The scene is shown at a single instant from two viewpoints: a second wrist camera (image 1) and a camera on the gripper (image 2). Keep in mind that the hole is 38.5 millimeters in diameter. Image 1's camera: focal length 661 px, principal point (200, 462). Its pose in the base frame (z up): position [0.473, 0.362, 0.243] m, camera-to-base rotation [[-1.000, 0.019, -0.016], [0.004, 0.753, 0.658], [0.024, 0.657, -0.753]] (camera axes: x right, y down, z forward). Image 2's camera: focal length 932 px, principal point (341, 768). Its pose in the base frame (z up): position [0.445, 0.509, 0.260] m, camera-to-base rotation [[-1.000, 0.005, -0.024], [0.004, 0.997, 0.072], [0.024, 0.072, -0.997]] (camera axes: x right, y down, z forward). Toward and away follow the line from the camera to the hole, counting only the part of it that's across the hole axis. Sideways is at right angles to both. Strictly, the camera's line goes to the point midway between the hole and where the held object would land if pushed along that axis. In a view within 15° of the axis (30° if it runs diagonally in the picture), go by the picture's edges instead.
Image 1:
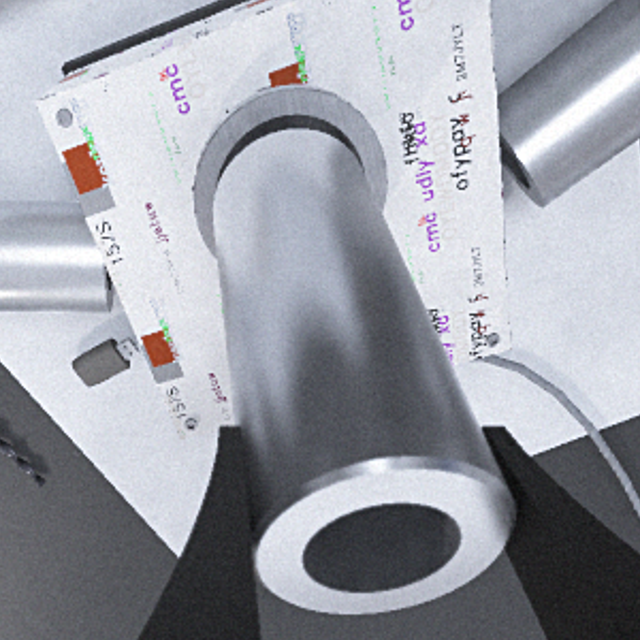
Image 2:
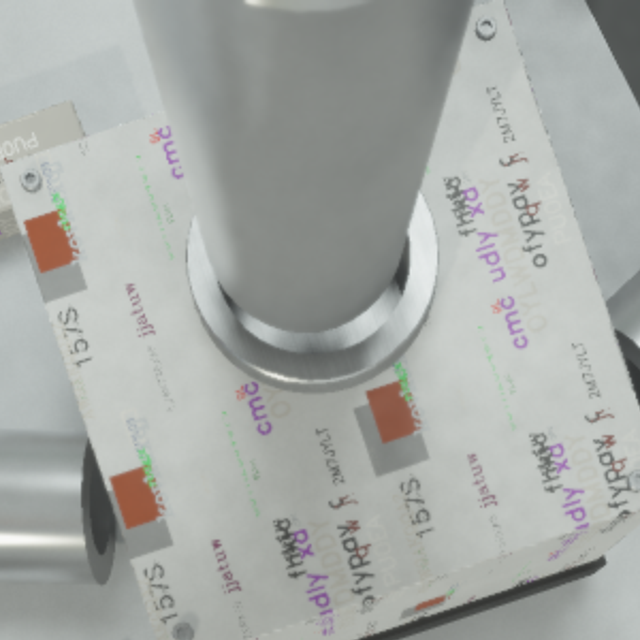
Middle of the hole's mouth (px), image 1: (290, 198)
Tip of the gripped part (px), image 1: (289, 209)
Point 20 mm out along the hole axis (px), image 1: (299, 222)
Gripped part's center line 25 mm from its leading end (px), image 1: (304, 264)
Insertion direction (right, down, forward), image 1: [0.00, -0.60, 0.80]
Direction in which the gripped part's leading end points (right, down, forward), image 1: [-0.04, -0.74, 0.67]
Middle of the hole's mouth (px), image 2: (312, 255)
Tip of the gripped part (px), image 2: (304, 224)
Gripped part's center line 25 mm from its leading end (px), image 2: (303, 163)
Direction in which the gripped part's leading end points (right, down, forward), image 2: [-0.04, -0.19, 0.98]
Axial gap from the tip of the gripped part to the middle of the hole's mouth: 10 mm
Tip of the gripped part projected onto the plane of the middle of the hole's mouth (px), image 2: (306, 254)
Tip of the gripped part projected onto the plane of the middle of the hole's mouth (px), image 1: (285, 197)
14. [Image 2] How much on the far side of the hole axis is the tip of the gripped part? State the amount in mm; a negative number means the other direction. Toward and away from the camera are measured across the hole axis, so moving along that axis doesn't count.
0
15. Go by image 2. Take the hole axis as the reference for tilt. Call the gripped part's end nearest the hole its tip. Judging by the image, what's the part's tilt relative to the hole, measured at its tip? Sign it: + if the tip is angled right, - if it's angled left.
-2°
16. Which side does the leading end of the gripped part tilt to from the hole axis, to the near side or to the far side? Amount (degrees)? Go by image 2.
Far side, 11 degrees
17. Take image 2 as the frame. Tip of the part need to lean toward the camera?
Yes
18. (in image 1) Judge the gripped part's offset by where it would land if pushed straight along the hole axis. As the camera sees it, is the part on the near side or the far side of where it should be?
the near side
